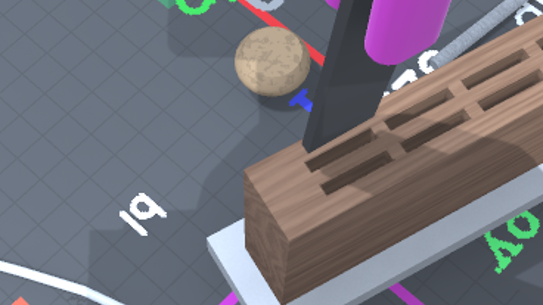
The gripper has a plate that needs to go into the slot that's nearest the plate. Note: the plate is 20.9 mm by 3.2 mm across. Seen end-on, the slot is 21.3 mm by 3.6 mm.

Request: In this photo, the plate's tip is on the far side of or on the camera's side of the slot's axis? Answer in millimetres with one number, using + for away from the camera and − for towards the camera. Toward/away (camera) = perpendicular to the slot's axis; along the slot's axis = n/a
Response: 0.4
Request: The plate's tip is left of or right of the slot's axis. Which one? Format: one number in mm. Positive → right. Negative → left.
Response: -2.0
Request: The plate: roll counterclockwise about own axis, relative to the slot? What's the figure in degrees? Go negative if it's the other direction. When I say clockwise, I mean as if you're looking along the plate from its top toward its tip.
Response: 2.0
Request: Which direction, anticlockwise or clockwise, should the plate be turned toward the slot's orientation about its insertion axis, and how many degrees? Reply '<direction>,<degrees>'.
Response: clockwise,2.0
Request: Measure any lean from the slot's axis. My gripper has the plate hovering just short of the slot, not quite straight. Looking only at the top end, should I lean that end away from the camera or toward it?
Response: Away from the camera.
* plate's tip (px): [337, 130]
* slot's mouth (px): [341, 149]
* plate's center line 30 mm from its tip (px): [358, 74]
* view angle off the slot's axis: 29.3°
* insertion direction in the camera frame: [0.02, 0.31, 0.95]
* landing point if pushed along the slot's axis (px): [334, 146]
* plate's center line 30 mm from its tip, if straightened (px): [350, 64]
